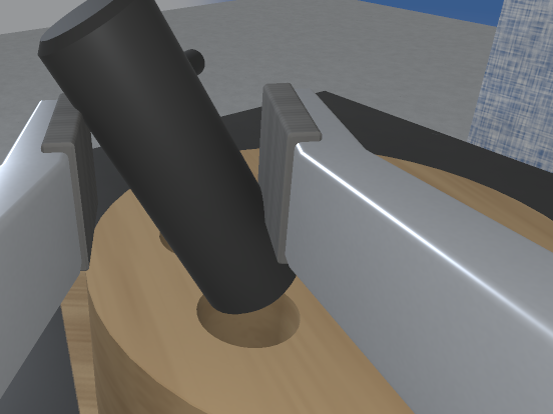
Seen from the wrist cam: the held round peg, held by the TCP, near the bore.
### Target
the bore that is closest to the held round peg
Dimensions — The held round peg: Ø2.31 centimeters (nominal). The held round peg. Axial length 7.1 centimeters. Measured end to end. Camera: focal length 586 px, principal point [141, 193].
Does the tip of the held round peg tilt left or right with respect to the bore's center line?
right
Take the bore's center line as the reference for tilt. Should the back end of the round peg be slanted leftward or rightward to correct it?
It should be slanted rightward.
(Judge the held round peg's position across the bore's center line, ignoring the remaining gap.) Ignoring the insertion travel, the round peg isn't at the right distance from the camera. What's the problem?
It's too close to the camera.
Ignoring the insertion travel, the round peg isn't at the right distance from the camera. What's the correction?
Move it farther from the camera.
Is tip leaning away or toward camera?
away
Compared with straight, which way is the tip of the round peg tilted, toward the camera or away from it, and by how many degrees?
Away from the camera, 8°
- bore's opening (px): [247, 311]
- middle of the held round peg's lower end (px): [254, 280]
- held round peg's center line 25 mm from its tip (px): [204, 200]
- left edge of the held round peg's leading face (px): [217, 290]
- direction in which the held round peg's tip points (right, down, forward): [0.51, 0.75, 0.43]
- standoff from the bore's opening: 15 mm
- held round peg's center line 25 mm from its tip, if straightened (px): [262, 184]
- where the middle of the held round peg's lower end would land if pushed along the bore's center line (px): [250, 330]
